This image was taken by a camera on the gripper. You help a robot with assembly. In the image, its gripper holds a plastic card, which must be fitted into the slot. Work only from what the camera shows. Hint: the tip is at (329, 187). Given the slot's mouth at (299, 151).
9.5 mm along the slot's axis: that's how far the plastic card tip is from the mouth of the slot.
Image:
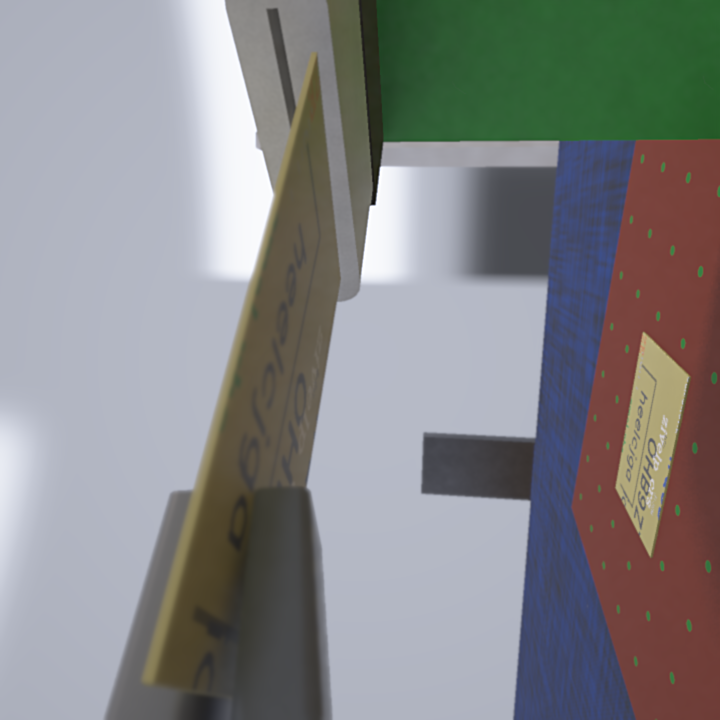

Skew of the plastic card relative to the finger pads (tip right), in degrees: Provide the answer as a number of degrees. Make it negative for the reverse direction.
8

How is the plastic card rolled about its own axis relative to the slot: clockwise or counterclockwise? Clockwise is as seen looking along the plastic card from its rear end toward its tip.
clockwise

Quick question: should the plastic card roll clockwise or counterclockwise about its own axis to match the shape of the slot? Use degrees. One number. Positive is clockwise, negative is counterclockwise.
-2

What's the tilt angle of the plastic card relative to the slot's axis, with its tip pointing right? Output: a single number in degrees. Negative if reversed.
0

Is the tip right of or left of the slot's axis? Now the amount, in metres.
right, 0.0071 m

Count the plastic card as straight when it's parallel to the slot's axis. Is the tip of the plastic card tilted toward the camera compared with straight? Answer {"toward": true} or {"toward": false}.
{"toward": true}

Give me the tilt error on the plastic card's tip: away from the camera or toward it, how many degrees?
Toward the camera, 2°
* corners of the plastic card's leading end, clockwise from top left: (312, 60), (318, 60), (340, 274), (336, 274)
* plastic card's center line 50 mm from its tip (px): (283, 420)
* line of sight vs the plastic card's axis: 43°
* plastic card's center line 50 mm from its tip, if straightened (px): (286, 416)
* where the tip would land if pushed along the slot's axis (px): (335, 156)
